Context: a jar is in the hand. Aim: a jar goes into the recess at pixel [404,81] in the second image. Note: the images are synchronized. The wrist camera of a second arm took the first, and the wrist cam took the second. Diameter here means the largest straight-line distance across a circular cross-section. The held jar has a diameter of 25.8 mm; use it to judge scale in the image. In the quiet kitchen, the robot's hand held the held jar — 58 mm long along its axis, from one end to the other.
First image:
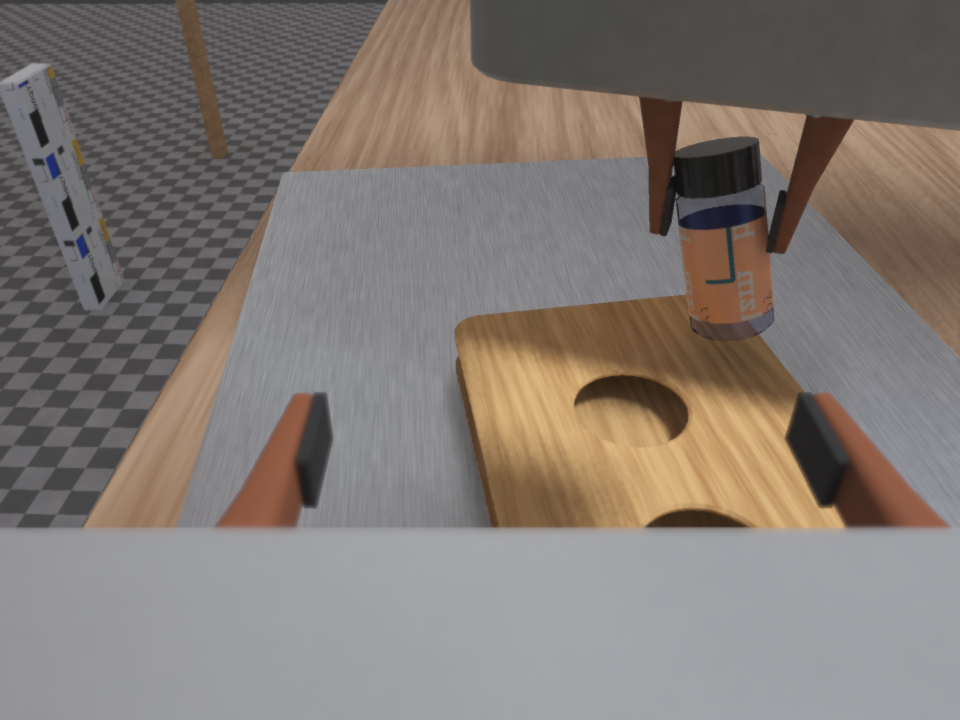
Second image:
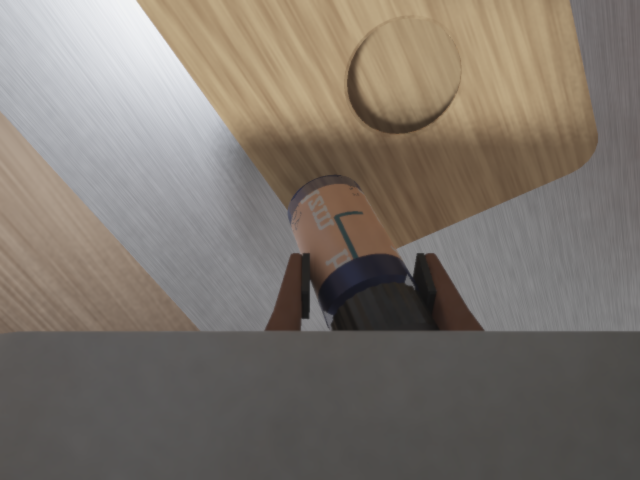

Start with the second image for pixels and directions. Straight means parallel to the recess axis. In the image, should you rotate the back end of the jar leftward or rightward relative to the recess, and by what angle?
Leftward, 13°

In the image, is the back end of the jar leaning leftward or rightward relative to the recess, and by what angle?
Rightward, 13°

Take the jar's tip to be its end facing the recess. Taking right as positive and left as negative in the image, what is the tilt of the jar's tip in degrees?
-13°

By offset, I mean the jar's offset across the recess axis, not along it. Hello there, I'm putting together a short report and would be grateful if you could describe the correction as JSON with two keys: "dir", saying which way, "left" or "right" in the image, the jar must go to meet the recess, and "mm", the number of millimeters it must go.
{"dir": "right", "mm": 32.7}

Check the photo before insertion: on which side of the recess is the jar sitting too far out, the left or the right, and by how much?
The left, 32.7 mm

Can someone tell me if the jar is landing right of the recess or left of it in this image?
It's landing left of it.

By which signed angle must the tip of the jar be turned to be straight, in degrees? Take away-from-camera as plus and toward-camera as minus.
+13°

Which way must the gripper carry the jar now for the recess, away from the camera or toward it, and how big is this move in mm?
Toward the camera, 28.9 mm.

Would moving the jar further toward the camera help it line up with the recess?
Yes

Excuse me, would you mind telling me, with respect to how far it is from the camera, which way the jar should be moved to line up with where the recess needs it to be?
Nearer the camera
